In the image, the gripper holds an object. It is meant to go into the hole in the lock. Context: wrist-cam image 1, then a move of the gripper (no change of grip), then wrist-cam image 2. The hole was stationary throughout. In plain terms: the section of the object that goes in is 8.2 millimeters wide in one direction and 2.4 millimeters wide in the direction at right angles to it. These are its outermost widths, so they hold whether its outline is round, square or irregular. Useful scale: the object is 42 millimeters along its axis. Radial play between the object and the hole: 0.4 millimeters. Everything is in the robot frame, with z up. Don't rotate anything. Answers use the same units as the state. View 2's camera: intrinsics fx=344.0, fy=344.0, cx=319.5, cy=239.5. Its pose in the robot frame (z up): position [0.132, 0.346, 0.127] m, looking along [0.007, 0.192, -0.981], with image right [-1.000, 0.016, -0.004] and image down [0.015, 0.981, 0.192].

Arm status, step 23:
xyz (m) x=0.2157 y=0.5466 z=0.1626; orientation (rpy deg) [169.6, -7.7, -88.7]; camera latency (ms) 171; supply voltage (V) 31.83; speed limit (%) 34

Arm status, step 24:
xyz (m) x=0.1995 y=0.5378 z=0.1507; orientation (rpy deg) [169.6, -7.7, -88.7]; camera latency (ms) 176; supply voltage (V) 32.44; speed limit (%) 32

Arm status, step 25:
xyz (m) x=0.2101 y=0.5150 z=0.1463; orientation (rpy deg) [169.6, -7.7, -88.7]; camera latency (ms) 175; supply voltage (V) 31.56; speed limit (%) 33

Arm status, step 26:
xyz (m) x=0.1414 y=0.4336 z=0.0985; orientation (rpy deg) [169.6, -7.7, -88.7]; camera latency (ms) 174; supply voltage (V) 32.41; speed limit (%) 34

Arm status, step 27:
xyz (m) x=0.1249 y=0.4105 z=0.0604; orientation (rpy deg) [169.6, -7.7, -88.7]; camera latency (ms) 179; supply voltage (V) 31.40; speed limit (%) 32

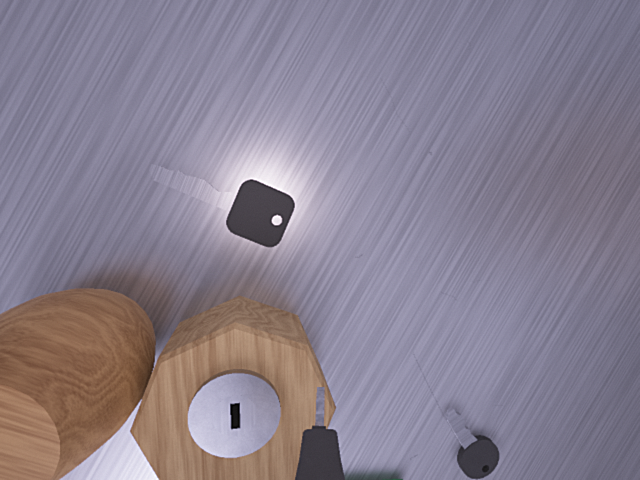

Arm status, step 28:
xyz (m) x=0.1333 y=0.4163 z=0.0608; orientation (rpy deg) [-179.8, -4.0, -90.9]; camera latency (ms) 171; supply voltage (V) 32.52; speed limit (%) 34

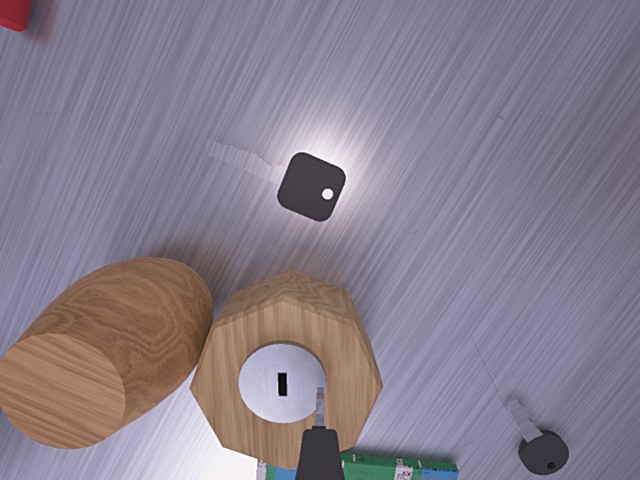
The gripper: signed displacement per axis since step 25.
x=-0.0768 y=-0.0987 z=-0.0855

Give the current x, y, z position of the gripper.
x=0.1333 y=0.4163 z=0.0608

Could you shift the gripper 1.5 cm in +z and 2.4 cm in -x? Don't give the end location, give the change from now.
x=-0.0240 y=0.0000 z=0.0150

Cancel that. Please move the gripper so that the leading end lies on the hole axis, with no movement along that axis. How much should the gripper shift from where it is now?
x=0.0127 y=-0.0007 z=0.0000
